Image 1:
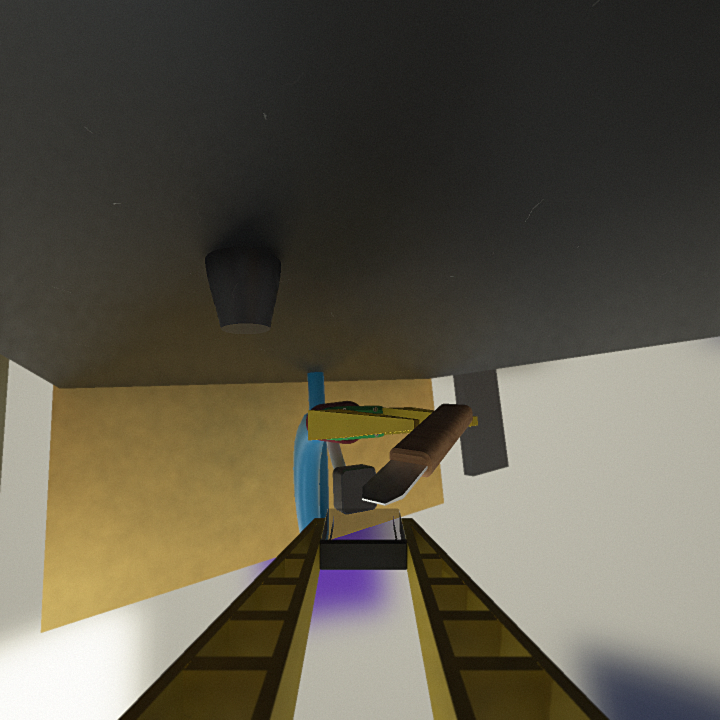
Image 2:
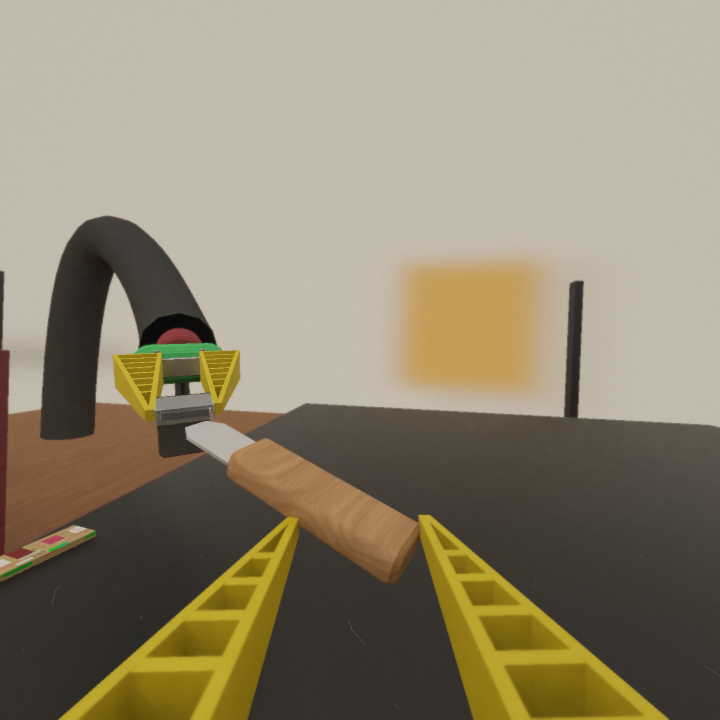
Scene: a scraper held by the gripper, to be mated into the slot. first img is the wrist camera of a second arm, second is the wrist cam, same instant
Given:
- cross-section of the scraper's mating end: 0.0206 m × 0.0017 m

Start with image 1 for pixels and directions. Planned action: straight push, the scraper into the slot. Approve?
No. Tilt the scraper's tail end 32° to the left and 12° further from the camera, pivoting on its tip. Turn it 4° anticlockwise, as seen from its tail end. Move the scraper 0.0043 m to the left and 0.0008 m further from the camera. Then guide it straight in.

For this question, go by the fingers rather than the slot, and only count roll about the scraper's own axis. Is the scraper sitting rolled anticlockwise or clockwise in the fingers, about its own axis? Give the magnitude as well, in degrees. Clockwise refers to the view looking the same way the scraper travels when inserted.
Clockwise, 23°
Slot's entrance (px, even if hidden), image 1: x=363, y=519
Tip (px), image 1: x=373, y=501
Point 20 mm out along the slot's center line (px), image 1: x=363, y=498
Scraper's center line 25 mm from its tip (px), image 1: x=398, y=474
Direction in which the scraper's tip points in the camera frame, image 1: [-0.52, 0.19, -0.83]
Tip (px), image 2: x=196, y=424
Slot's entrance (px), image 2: x=185, y=415
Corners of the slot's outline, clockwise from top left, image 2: x=160, y=414, x=209, y=409, x=209, y=415, x=160, y=421
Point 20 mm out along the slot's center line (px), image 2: x=186, y=428
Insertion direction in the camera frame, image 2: [-0.47, -0.17, 0.87]
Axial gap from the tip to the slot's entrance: 0.0141 m
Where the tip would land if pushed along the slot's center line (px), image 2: x=194, y=415
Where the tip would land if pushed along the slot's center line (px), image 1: x=374, y=517

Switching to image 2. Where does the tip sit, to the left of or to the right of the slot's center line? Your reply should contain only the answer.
Right

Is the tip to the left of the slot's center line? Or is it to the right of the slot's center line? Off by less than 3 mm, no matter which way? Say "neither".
Right
